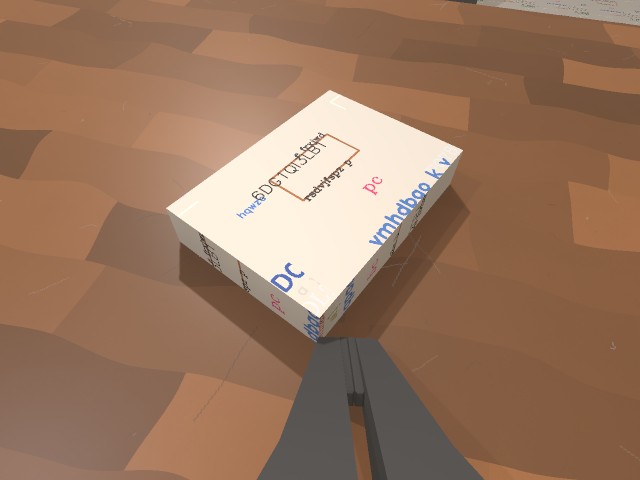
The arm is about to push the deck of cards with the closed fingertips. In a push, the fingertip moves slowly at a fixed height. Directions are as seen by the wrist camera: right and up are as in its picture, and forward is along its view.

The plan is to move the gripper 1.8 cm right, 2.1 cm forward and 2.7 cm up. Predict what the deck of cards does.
It slides along with almost no turn.
